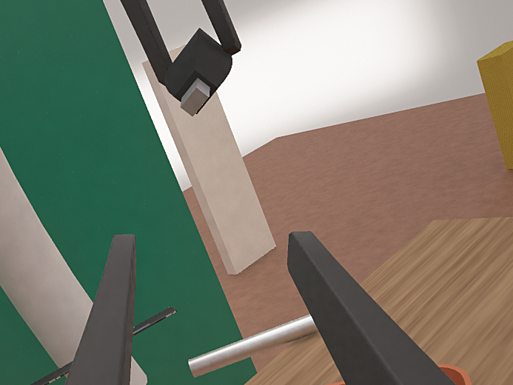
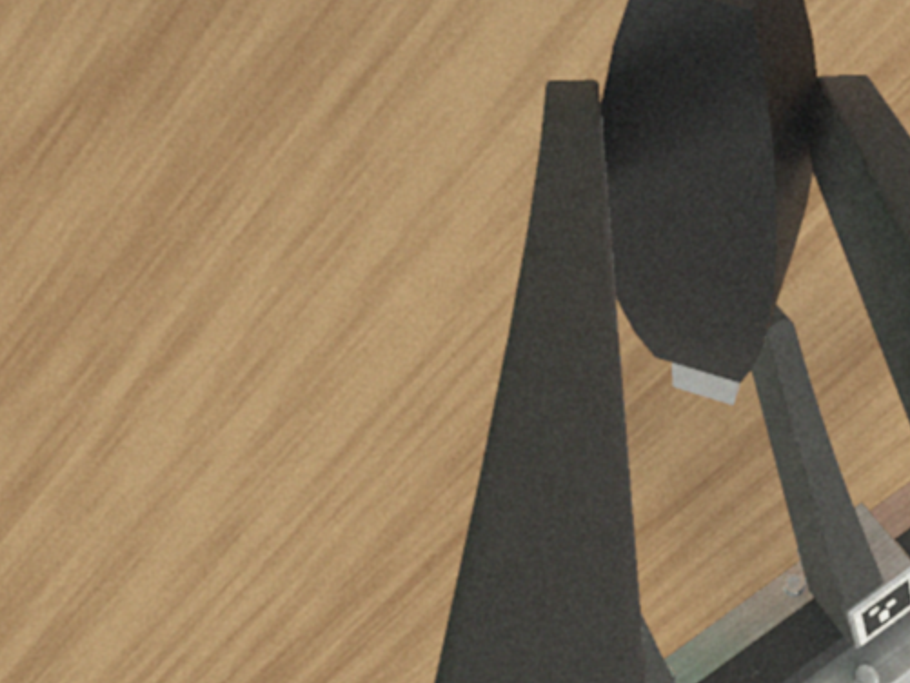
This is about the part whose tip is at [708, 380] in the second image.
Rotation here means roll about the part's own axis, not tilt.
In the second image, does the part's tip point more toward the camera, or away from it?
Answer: Away
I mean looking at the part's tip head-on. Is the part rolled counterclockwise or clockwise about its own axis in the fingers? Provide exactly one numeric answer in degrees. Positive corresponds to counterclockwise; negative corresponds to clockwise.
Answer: +22
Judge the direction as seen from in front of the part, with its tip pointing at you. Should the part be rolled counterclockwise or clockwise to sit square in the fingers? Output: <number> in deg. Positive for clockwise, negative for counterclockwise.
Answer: +22
